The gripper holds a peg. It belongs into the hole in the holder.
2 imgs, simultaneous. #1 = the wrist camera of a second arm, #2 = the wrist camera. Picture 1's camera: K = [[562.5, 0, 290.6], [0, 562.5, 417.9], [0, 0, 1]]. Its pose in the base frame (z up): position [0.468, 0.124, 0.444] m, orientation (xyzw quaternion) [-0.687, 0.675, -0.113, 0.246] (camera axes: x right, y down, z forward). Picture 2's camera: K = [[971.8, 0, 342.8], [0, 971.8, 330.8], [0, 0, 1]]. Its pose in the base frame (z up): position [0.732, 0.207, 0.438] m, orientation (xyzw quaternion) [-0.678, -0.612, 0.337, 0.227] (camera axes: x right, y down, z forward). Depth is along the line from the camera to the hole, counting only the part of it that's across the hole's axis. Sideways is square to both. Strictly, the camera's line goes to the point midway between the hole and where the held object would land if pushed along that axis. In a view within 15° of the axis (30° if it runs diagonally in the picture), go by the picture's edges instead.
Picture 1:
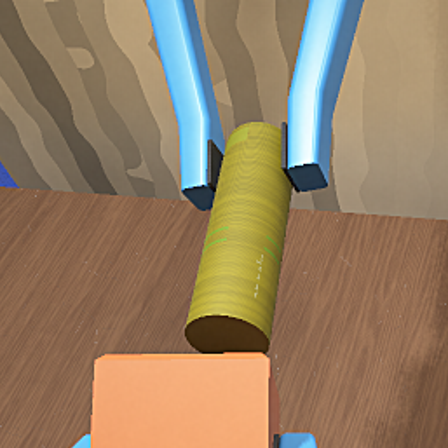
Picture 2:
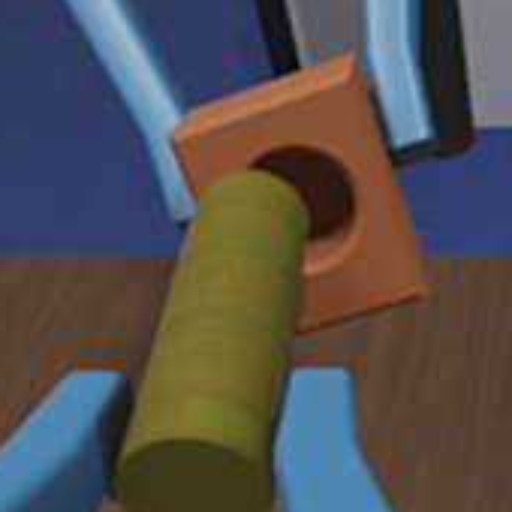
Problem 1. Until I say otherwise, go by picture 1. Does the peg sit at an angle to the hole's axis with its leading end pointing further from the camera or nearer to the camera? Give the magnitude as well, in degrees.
15° nearer

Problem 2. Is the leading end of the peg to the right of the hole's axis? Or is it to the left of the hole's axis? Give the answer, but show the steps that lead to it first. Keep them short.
Leading end at [227, 340], hole at [199, 374]
Gap along the axis ≈ 9.2 mm
Pushed straight in, it lands at [226, 372]
Its miss has a component of 26.9 px to the right
Scale that way ≈ 3.54 px/mm
Offset = 26.9 / 3.54 = 7.6 mm
Answer: Right

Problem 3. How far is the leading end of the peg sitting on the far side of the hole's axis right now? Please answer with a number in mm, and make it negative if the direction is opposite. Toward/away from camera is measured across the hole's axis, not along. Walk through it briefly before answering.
Picture 1: leading end at [227, 340], hole at [199, 374]
Picture 2: leading end at [251, 220], hole at [297, 211]
Let g be the gap along the axis, d the offset away from picture 1's camera, and s the offset to the right in picture 1
s ≈ 7.6 mm
In picture 1 it looks 10.1 mm out along the axis: 0.97 g - 0.22 d + 0.01 s = 10.1
In picture 2 it looks -8.6 mm across the axis (right is positive): 0.74 d - 0.68 s = -8.6
Solving: g = 9.3 mm, d = -4.6 mm
Answer: -4.6

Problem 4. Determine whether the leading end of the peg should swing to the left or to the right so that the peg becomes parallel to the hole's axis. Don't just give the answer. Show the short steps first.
Leading end at [227, 340]
50 mm back along its center line: [251, 209]
If it were straight, that would be at [229, 177]
The difference has a component of 23.9 px to the right
At about 3.24 px/mm, that's 23.9 / 3.24 = 7.4 mm
Its back end leans asin(7.4 / 50) = 9° that way, so its leading end points to the left
Answer: Right

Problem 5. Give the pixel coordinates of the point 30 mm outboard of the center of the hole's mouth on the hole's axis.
[202, 276]

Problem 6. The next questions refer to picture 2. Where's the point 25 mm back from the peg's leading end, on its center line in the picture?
[236, 292]

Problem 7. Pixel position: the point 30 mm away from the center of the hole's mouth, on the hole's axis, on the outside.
[283, 252]

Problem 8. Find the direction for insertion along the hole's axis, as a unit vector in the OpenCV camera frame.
[0.04, -0.38, 0.93]

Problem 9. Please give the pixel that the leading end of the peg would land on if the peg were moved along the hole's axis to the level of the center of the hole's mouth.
[256, 209]

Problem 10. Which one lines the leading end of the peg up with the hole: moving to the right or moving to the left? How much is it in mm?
8.4 mm right

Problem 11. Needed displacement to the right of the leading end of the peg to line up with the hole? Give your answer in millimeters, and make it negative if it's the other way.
8.4
